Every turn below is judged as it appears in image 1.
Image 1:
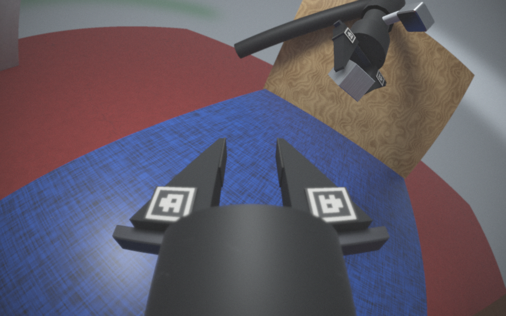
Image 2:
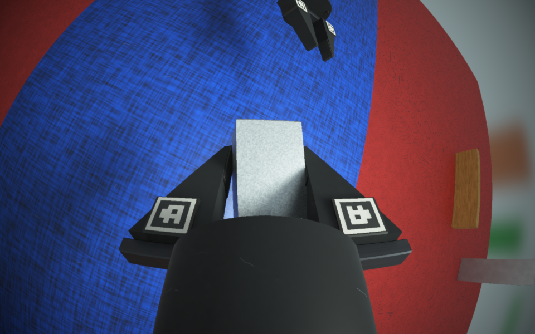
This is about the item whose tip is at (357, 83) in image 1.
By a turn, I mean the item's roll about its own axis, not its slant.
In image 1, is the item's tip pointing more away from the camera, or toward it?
toward
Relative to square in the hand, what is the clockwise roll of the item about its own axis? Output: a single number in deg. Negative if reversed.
-12
